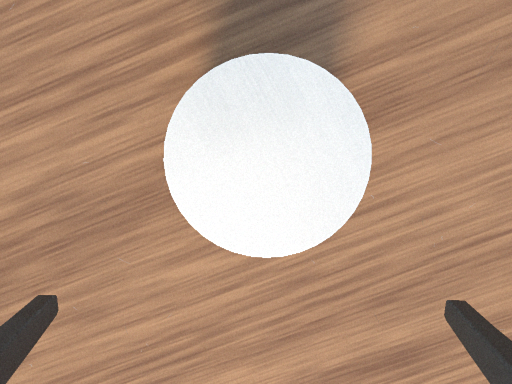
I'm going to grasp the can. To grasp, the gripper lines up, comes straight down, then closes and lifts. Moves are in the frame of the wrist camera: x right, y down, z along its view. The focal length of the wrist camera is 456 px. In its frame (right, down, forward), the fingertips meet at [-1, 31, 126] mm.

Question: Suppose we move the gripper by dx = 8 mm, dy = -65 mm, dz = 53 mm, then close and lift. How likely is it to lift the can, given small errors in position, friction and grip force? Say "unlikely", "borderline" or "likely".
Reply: borderline

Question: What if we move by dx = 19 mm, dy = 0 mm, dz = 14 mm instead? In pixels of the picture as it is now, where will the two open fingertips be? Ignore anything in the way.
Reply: [138, 292] and [488, 297]

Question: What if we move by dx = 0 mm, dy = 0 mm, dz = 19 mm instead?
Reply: [84, 288] and [420, 292]
